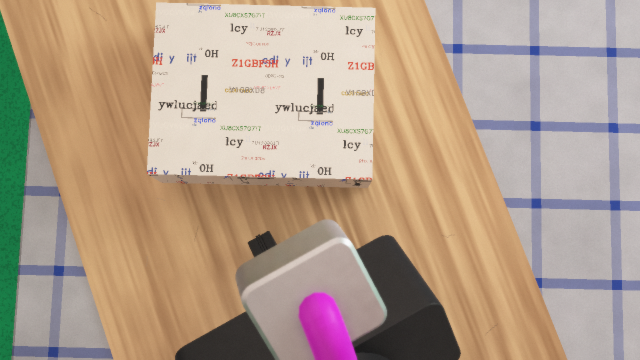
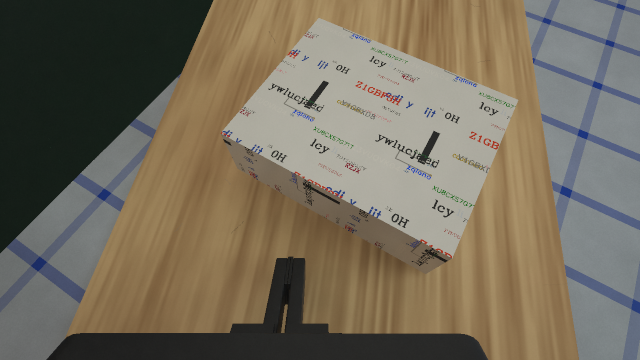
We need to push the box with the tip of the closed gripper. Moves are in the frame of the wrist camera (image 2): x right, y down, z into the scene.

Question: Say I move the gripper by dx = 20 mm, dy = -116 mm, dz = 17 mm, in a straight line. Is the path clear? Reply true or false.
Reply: false
